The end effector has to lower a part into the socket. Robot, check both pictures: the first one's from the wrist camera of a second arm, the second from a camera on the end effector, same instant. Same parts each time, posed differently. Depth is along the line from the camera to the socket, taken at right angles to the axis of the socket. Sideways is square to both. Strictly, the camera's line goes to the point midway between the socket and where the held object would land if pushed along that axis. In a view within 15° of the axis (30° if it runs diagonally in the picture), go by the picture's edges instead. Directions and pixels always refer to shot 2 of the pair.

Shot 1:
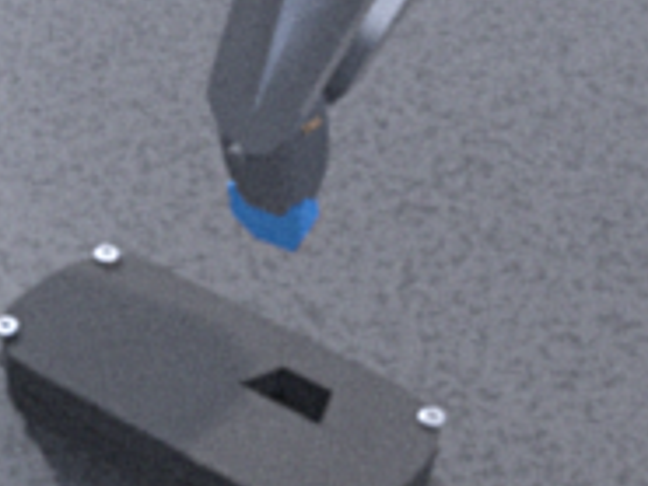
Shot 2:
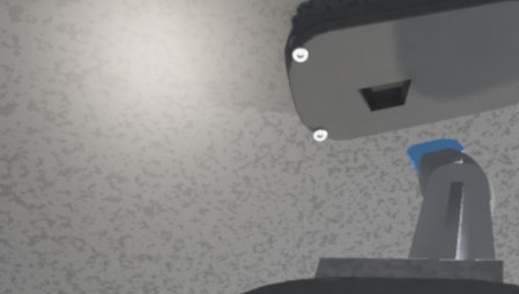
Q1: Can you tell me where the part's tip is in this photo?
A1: (425, 148)
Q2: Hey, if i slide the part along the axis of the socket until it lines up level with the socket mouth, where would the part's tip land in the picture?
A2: (401, 93)
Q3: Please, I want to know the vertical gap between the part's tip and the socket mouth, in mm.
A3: 30.7

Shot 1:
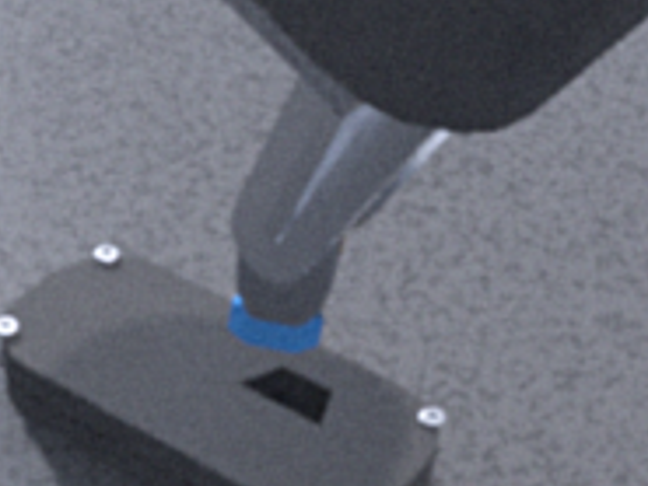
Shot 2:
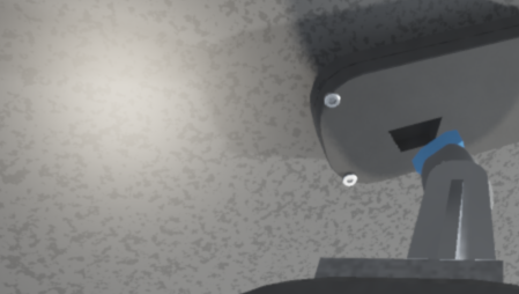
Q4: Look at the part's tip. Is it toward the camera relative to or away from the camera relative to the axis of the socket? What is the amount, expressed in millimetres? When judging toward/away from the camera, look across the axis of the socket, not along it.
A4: 4.4 mm toward
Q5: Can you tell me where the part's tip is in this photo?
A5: (436, 144)
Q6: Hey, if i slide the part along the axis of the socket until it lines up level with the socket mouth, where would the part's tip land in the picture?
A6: (420, 120)
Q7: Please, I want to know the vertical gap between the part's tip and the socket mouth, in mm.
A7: 14.2

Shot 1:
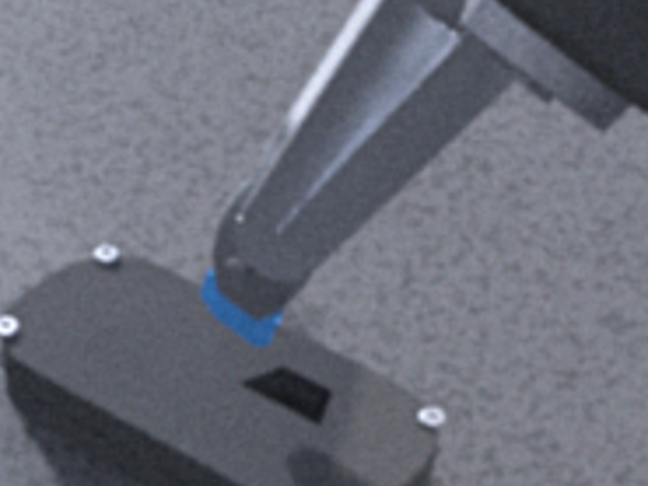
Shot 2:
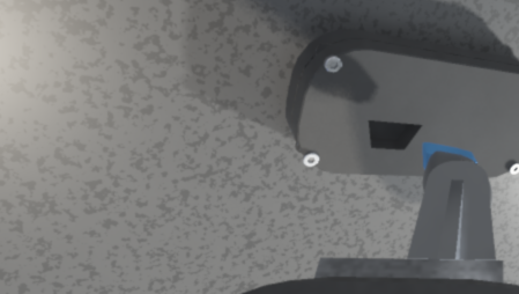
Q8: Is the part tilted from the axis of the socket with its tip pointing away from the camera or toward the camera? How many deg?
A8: 9° away
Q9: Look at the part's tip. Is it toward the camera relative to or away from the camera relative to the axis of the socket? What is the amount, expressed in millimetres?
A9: 6.9 mm away
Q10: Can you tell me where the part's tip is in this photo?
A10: (439, 150)
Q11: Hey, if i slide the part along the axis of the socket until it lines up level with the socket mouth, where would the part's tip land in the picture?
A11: (425, 132)
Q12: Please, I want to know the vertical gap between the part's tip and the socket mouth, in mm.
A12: 10.8

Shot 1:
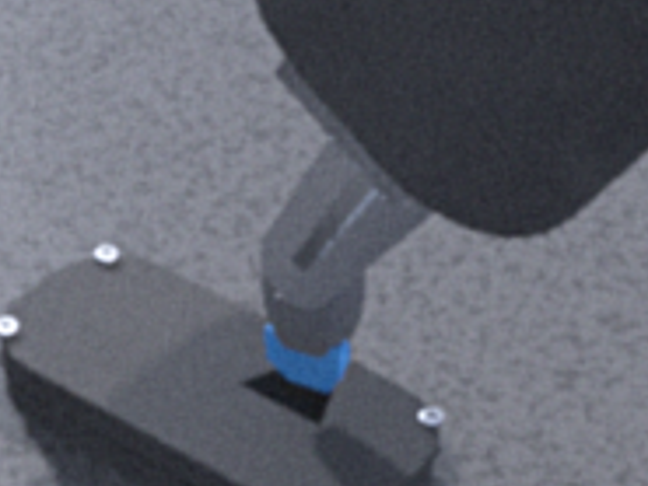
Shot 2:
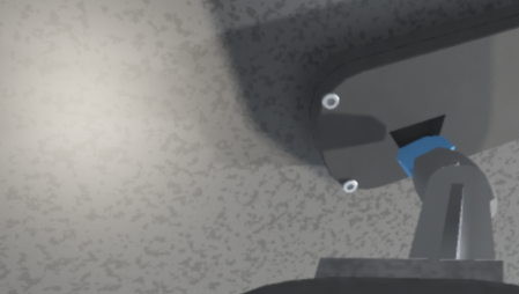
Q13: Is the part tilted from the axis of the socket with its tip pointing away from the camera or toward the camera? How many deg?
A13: 10° toward
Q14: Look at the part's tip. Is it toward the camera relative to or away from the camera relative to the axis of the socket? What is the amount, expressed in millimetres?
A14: 2.2 mm toward
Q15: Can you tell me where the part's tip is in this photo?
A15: (412, 148)
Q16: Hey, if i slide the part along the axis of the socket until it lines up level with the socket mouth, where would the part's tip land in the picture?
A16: (405, 139)
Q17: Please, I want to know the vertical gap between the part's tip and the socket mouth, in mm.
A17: 5.2

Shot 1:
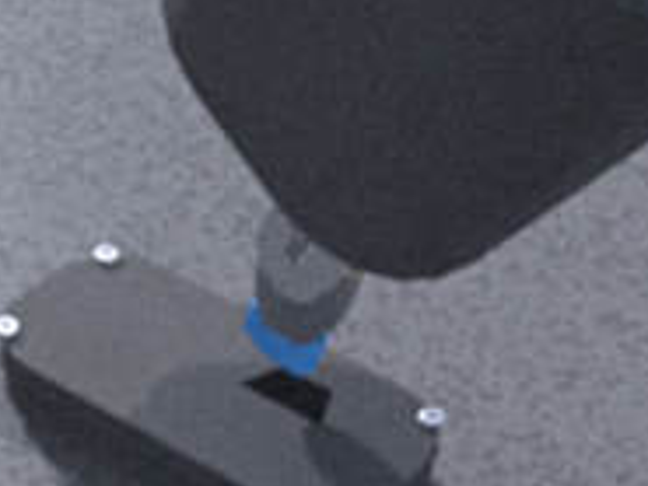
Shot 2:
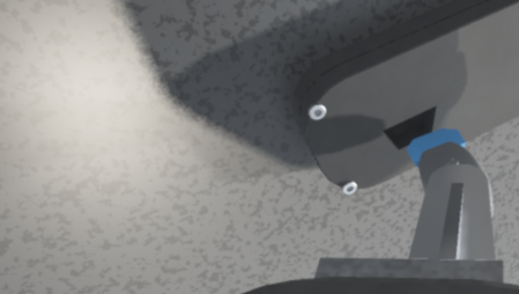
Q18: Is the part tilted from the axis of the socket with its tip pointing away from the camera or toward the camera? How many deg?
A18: 3° toward
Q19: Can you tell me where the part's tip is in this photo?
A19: (428, 139)
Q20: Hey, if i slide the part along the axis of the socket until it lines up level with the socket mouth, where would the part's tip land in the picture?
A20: (419, 127)
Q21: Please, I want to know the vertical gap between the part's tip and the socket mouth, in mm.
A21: 6.1
